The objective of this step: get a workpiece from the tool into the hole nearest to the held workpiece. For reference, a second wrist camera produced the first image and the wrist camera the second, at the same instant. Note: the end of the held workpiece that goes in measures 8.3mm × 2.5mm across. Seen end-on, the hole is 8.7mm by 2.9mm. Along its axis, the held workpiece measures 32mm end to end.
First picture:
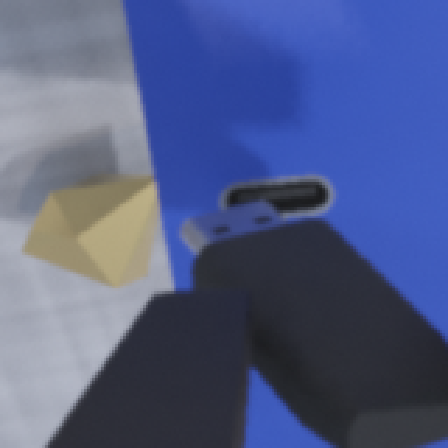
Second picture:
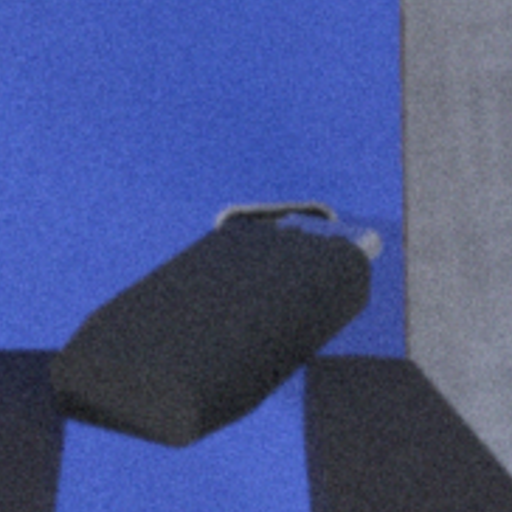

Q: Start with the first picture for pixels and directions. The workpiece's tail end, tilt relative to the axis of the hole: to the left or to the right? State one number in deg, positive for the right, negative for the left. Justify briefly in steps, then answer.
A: Tip at (225, 220)
30 mm back along its center line: (397, 405)
If it were straight, that would be at (220, 424)
The difference has a component of 178.3 px to the right
At about 14.3 px/mm, that's 178.3 / 14.3 = 12.5 mm
Its tail end leans asin(12.5 / 30) = 25° that way, so its tip points to the left
So: 25
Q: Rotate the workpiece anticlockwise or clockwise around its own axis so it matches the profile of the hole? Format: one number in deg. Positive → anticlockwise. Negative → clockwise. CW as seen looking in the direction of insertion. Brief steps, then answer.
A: Across its tip, its midline runs from (179, 231) to (271, 209)
Matched to the hole, that would run from (179, 235) to (270, 205)
So it's rolled about 5° clockwise
So: 5
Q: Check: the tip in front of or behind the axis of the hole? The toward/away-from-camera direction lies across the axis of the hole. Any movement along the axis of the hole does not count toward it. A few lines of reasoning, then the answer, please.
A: The first picture: tip at (225, 220), hole at (277, 198)
The second picture: tip at (331, 235), hole at (275, 226)
Let g be the gap along the axis, d the offset away from the first picture's camera, and s the offset to the right in the first picture
s ≈ -4.2 mm
In the first picture it looks 1.7 mm out along the axis: 0.46 g + 0.89 d + 0.03 s = 1.7
In the second picture it looks 0.7 mm out along the axis: 0.38 g - 0.93 d - 0.06 s = 0.7
Solving: g = 2.7 mm, d = 0.6 mm
So: Behind
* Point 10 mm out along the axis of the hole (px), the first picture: (278, 256)
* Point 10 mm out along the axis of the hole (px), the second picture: (275, 278)
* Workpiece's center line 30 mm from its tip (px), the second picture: (141, 384)
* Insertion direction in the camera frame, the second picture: [0.03, -0.49, 0.87]
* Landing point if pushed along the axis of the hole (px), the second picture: (331, 222)
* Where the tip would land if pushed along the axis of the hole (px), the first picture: (226, 205)
